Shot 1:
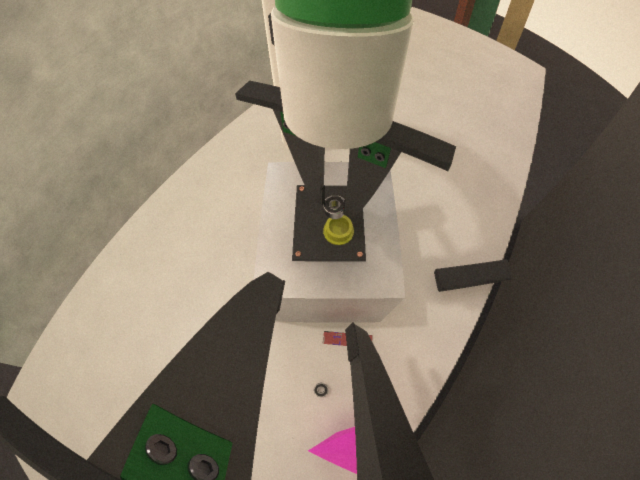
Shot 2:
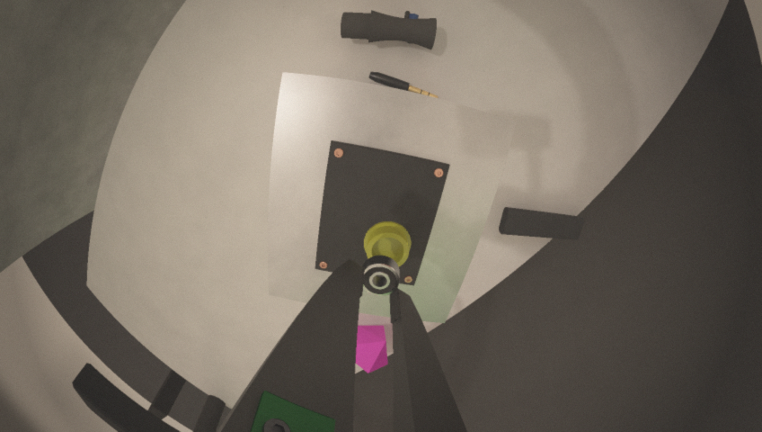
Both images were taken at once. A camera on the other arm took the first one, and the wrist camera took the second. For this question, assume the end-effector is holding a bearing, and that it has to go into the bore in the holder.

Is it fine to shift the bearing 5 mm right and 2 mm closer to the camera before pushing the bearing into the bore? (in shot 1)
Not yet. Swing the bearing's rear end 3 degrees right, pivoting on its leading end. Then make that move, and guide it straight in.
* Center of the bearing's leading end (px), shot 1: [334, 209]
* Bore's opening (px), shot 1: [339, 225]
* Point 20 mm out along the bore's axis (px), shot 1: [340, 214]
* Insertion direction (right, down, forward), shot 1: [0.01, 0.44, 0.90]
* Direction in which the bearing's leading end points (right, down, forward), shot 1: [0.07, 0.46, 0.89]
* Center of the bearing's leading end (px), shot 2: [380, 271]
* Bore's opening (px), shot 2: [387, 251]
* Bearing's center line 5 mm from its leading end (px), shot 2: [380, 277]
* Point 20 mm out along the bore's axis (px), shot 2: [388, 272]
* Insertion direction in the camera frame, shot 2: [0.00, -0.38, 0.92]
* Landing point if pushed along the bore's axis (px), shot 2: [380, 247]
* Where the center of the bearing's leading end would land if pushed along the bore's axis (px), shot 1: [334, 223]
